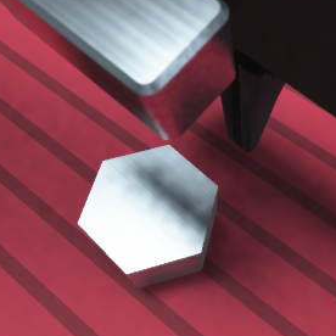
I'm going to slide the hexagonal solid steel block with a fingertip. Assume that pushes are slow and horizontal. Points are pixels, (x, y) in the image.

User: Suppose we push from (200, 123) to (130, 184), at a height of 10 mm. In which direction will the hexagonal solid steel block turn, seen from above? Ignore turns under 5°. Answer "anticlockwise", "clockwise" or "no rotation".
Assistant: anticlockwise
